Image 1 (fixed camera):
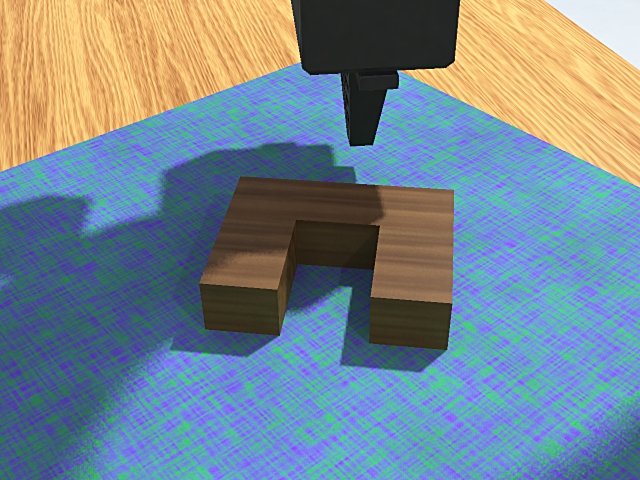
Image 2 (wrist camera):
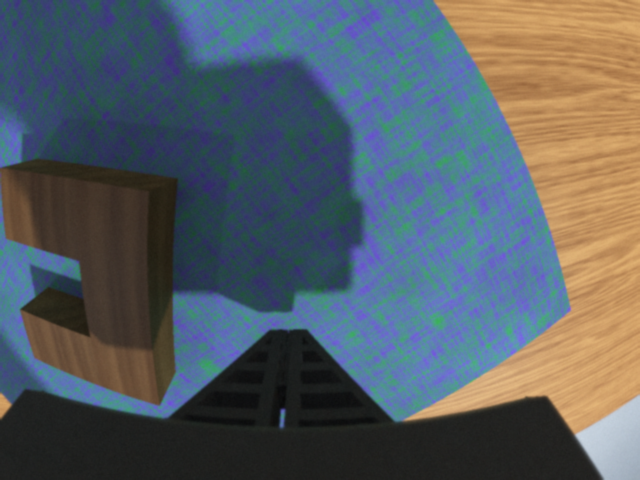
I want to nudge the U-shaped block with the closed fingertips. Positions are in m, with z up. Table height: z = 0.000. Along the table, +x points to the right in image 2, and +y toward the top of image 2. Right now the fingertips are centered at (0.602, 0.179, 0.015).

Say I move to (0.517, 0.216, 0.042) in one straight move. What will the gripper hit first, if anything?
Nothing

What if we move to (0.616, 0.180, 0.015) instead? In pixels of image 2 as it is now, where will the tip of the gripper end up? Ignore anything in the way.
(329, 339)
